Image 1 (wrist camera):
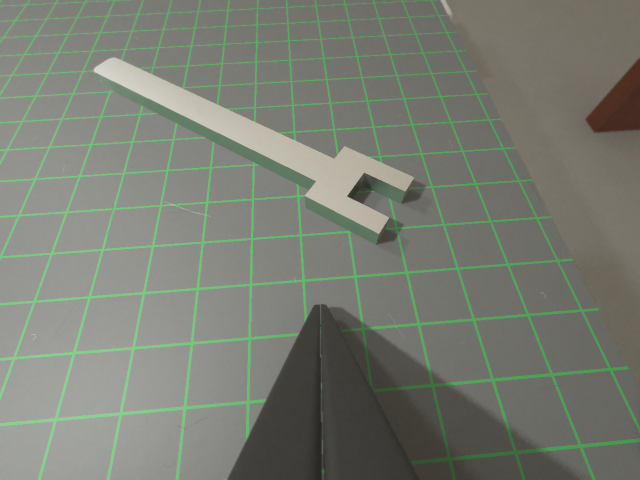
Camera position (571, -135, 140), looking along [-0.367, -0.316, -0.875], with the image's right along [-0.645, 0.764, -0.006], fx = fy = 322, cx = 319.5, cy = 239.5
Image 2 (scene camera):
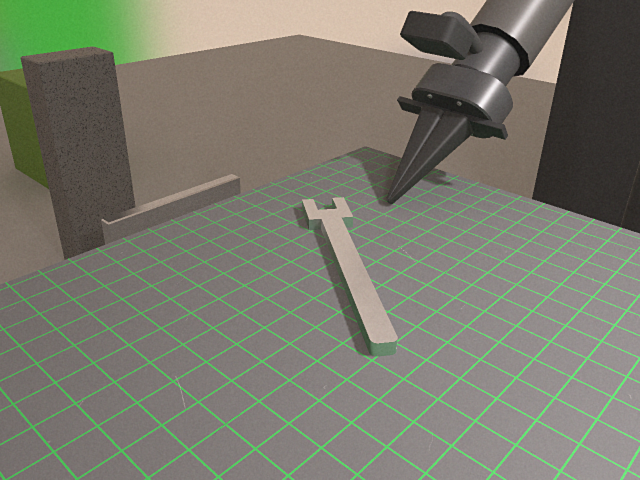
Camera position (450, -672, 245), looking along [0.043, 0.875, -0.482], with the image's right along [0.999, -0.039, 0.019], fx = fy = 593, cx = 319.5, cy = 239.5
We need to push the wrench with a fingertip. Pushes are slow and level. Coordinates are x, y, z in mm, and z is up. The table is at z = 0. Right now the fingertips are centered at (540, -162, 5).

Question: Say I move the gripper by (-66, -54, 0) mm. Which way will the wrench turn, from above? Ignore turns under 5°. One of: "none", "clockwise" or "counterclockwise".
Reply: counterclockwise

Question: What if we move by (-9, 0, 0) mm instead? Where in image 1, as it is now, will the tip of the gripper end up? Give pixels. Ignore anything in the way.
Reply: (333, 294)

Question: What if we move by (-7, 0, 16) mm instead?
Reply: (332, 284)

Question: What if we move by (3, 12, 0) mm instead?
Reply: (338, 333)
